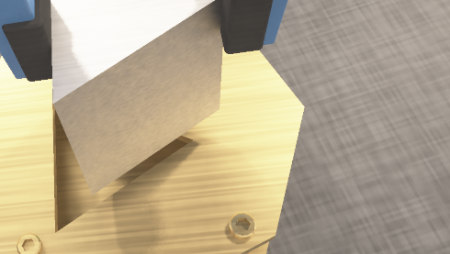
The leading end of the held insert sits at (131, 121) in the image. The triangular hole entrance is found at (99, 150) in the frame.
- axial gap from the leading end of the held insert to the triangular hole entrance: 8 mm
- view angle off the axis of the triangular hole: 26.8 deg
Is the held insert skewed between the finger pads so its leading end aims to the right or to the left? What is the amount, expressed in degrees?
1.0 deg right
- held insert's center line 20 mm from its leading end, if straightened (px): (123, 83)
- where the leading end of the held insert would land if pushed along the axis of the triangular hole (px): (133, 134)
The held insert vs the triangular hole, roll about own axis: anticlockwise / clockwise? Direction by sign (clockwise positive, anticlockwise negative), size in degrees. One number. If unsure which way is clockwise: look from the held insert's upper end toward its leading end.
-0.7
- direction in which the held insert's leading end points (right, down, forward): [0.16, 0.48, 0.86]
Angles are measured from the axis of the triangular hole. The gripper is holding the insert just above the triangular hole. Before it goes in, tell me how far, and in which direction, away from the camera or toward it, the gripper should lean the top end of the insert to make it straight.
3.2 degrees, toward the camera
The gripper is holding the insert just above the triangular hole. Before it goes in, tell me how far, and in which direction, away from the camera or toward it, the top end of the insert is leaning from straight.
3.2 degrees, away from the camera
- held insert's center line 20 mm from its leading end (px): (122, 79)
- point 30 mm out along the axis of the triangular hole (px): (81, 98)
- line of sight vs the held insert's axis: 32.1 deg
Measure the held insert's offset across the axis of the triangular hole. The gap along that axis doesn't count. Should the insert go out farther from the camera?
No
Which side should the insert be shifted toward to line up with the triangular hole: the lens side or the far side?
the lens side
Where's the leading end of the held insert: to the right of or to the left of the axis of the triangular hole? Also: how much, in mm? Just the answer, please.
11 mm right
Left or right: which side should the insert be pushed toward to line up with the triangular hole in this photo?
left
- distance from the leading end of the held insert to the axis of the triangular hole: 11 mm
